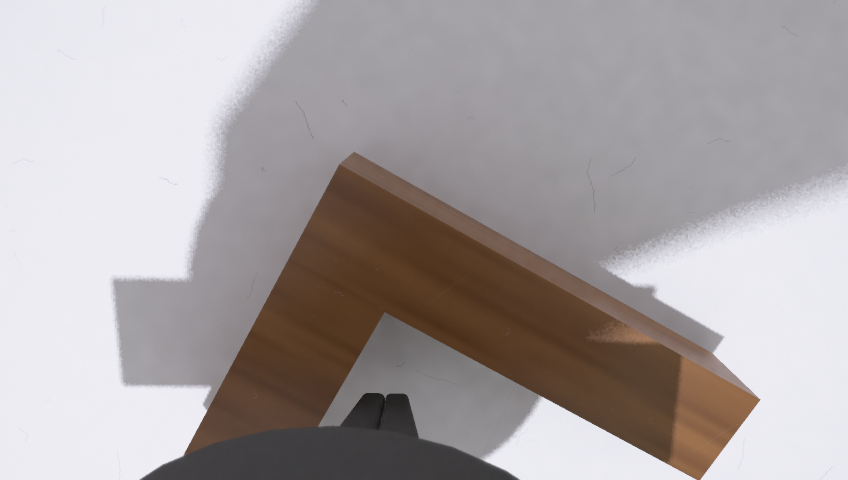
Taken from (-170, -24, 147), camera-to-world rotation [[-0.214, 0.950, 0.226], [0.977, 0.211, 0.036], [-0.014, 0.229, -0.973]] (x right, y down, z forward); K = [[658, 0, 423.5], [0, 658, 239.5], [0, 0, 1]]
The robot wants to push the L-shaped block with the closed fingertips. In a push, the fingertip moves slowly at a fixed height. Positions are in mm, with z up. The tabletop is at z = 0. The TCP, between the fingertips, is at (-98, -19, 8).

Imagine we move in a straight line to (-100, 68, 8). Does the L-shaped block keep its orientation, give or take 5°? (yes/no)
yes
